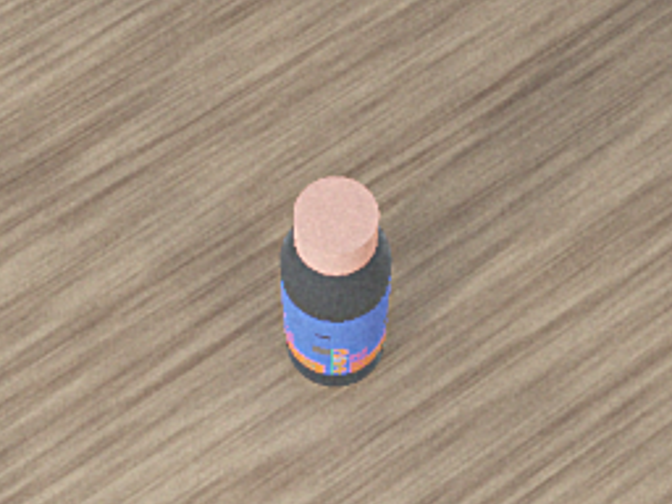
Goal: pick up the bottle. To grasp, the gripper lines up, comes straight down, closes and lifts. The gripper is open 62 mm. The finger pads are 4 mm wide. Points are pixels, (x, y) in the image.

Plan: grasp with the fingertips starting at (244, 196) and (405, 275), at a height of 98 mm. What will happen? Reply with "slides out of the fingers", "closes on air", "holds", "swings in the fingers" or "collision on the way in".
holds
